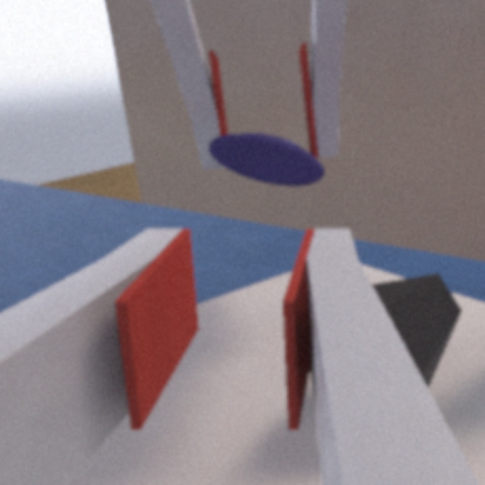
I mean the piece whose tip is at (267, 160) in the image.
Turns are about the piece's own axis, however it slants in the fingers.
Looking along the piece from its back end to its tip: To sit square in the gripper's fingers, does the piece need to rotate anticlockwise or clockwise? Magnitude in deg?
20 deg clockwise

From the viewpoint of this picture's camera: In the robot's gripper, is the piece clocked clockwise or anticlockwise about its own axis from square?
Clockwise
